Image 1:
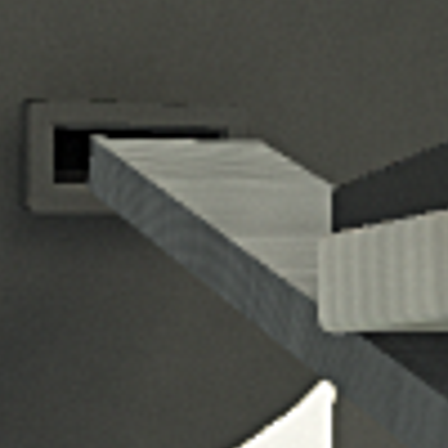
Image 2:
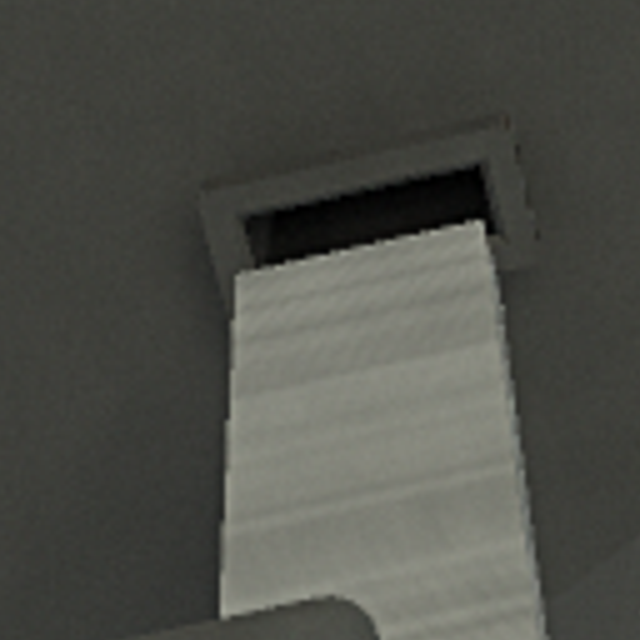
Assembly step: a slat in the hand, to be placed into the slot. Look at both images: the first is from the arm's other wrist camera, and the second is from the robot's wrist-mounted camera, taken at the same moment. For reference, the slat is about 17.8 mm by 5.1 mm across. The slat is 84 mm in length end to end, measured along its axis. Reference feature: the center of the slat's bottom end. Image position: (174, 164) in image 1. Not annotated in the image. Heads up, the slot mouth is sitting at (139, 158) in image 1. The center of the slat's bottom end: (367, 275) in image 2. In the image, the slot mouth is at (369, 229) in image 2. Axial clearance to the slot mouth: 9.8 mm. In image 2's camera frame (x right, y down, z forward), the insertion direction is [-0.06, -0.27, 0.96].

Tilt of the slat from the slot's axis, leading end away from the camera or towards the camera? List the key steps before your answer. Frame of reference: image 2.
If it were straight, the slat would be seen about 20° from end-on
It's seen about 31° from end-on
Its rear end leans 31 - 20 = 11° away from the camera, so its leading end points towards the camera
So: Towards

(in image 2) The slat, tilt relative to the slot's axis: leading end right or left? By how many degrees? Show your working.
Leading end at (367, 275)
30 mm back along its center line: (379, 533)
If it were straight, that would be at (354, 451)
The difference has a component of 31.0 px right
At about 16.85 px/mm, that's 31.0 / 16.85 = 1.8 mm
Its rear end leans asin(1.8 / 30) = 3° that way, so its leading end points left
So: Left, 3°

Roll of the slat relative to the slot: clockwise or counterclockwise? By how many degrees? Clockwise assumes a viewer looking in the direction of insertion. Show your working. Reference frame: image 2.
Across its leading end, its midline runs from (245, 303) to (489, 248)
Matched to the slot, that would run from (245, 303) to (489, 248)
So it's rolled about 0°
So: 0°

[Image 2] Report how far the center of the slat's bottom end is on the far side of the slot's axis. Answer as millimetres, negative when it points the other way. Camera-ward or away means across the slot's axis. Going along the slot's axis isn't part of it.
0.1
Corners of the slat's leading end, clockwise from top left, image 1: (91, 136), (259, 141), (253, 190), (87, 188)
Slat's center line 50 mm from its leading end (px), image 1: (391, 316)
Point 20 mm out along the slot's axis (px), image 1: (211, 168)
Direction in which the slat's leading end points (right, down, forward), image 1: [-0.37, -0.36, 0.86]
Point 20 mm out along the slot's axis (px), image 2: (362, 326)
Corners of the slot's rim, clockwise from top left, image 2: (240, 220), (480, 167), (497, 237), (259, 290)
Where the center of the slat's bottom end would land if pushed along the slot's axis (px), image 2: (371, 230)
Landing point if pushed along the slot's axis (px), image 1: (140, 159)

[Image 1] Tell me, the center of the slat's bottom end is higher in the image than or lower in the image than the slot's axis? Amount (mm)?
Lower, 0.1 mm
